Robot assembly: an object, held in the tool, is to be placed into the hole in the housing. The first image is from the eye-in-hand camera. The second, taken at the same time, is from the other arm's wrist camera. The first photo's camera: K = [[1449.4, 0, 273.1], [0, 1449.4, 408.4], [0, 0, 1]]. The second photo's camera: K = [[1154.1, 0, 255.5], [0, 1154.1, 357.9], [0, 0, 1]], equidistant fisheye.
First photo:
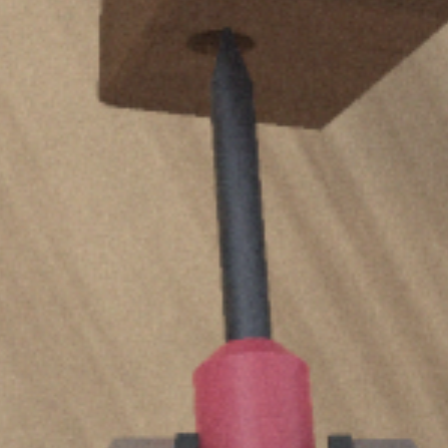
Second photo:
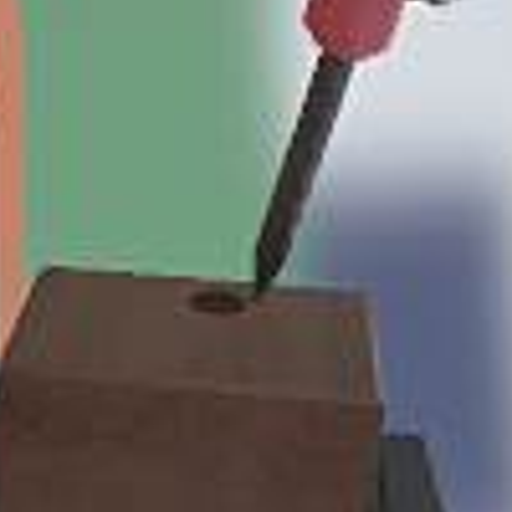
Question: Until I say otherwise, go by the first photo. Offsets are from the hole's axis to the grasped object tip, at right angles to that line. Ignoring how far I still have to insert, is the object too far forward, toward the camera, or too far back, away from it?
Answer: It's too far forward.
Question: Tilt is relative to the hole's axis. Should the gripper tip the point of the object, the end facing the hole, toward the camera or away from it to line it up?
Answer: Toward the camera
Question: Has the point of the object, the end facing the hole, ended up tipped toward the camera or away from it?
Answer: Away from it
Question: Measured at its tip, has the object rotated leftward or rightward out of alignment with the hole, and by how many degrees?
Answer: Leftward, 4.0°
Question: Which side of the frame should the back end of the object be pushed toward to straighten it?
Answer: Left
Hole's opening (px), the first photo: (220, 43)
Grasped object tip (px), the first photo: (227, 28)
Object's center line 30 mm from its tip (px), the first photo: (248, 332)
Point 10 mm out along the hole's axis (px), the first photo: (219, 146)
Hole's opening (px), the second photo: (217, 302)
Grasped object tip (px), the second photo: (254, 301)
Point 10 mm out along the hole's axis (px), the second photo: (223, 223)
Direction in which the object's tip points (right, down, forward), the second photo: [-0.29, 0.83, 0.48]
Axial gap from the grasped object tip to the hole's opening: 0.2 mm
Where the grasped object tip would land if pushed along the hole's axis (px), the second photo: (254, 303)
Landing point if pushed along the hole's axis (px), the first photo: (227, 26)
